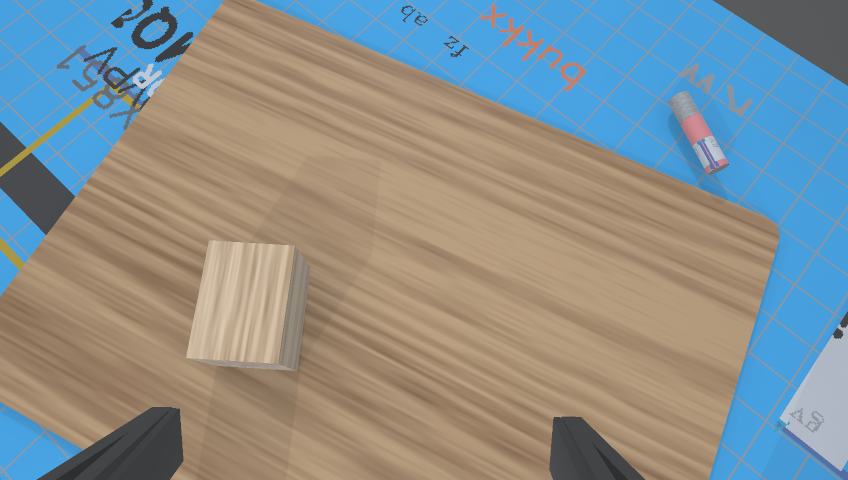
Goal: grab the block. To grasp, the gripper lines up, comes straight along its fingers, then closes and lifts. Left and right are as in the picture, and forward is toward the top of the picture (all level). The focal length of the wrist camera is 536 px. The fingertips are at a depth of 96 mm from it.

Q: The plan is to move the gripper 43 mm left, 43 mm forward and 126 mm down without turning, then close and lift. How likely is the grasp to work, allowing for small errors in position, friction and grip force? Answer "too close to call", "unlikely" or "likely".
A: unlikely

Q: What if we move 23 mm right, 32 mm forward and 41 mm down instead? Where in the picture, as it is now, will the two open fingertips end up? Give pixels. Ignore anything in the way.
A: (346, 302) and (589, 308)

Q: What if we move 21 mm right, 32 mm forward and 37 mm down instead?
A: (339, 301) and (589, 308)

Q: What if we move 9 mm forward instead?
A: (189, 380) and (547, 388)
